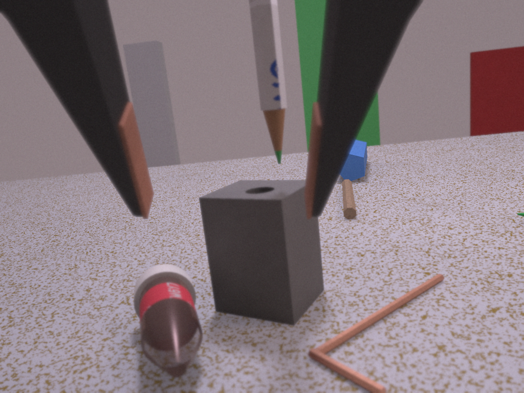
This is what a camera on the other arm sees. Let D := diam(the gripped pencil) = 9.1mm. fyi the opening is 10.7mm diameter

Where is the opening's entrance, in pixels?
(259,190)

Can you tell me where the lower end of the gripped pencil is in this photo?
(279,163)

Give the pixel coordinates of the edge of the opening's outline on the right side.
(274,188)

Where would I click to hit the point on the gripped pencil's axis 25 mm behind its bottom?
(272,91)

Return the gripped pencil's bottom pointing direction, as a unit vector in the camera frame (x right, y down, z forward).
[0.11, 0.97, 0.23]

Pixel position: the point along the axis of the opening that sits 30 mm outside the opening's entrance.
(250,106)

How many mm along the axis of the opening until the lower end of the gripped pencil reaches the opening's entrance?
9 mm

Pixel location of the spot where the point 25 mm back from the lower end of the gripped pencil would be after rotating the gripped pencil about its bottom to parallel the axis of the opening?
(272,91)

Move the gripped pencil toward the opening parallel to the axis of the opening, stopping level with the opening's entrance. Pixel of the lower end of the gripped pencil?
(282,189)

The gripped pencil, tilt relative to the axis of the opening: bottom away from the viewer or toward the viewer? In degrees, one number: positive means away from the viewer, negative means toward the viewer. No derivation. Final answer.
0.0

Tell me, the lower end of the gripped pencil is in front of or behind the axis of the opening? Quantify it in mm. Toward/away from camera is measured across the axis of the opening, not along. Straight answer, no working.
in front, 2 mm

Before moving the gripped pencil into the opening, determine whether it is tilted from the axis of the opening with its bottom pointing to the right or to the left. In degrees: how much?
0.0 degrees

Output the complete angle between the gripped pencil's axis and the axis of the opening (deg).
0.0 degrees
